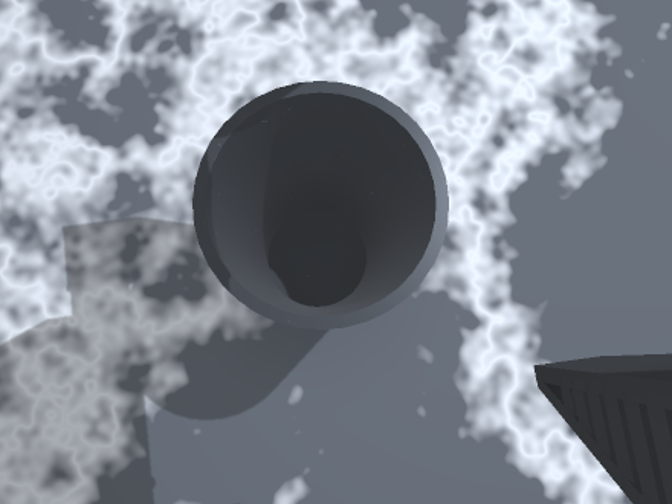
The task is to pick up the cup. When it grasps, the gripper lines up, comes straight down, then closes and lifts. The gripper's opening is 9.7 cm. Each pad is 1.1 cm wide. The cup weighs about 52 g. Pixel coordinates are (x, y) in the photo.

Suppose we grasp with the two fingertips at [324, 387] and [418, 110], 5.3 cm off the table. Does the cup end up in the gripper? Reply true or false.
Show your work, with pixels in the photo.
Way in: clear.
The fingers overlap it by 2.9 cm from their tips.
Width at the pads: 6.5 cm
Once gripped, the pads press on it about 10° from head-on.
Weight: about 52 g
Center of mass: [318, 238], 1.9 cm horizontally from the middle of where it's gripped
The pads can hold that.
Answer: true
